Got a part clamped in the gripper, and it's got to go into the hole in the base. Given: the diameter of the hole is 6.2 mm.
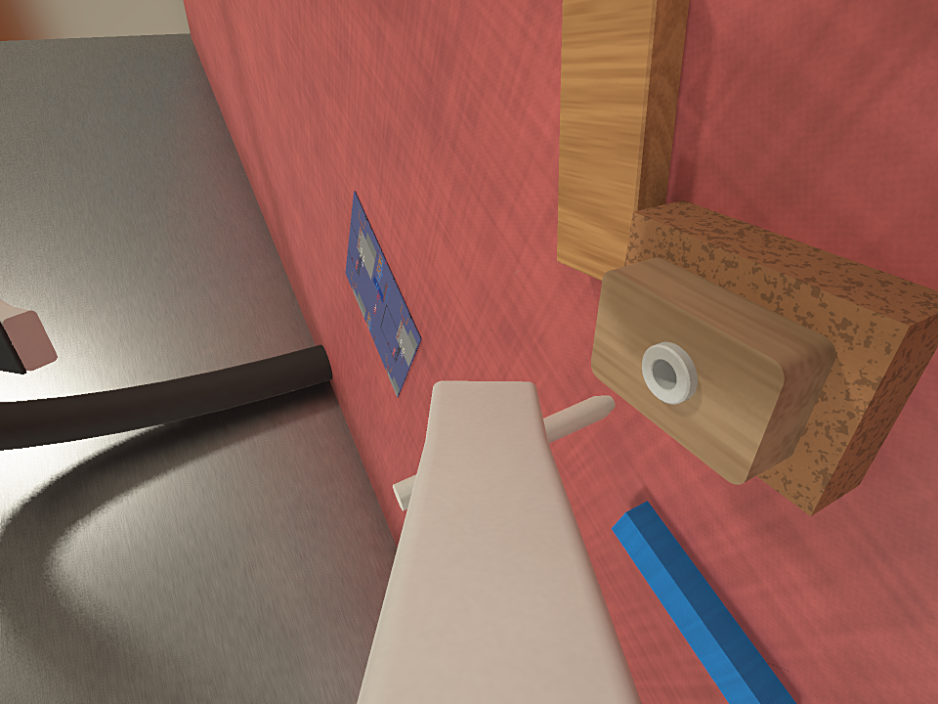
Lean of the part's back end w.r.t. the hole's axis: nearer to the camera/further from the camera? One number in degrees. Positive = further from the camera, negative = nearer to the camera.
5

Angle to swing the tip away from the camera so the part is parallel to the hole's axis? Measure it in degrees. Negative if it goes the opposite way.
5

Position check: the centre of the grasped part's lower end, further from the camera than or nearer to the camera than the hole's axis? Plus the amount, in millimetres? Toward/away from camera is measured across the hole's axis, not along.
further, 5 mm

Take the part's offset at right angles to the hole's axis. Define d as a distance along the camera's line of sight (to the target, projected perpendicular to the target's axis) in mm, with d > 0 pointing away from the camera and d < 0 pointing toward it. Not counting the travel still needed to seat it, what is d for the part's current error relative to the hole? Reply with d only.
5

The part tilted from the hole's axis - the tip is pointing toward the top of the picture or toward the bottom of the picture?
up

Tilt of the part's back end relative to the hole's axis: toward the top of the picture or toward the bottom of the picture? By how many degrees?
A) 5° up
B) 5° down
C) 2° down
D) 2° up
C
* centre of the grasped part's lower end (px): [610, 402]
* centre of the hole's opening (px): [663, 375]
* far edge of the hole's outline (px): [653, 379]
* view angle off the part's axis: 60°
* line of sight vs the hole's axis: 49°
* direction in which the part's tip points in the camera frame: [0.89, -0.33, 0.31]
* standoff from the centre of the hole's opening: 10 mm
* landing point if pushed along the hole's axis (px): [650, 385]
